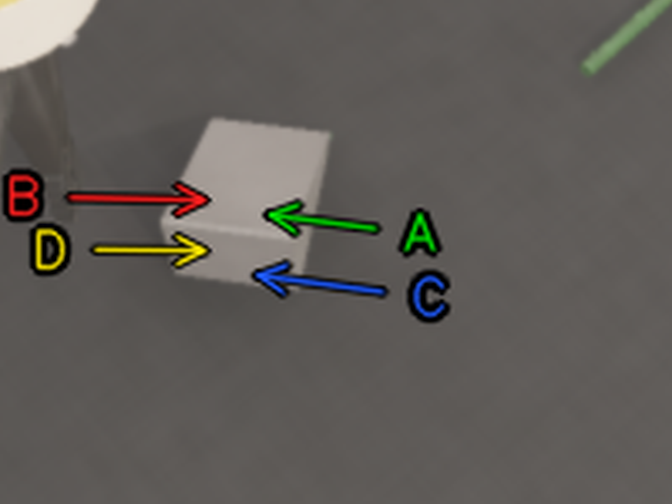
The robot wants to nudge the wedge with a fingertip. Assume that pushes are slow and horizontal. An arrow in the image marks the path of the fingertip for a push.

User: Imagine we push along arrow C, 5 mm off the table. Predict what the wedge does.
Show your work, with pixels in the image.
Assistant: The push goes from (382, 291) to (258, 275).
In the image, it goes mostly left.
The center of mass is at (246, 208). Projected to the push's height, it's at (248, 218).
The push's line passes below the center of mass.
Pushing left, below the center of mass, turns it clockwise.
Answer: It slides, and turns clockwise by about 20° (seen from above).
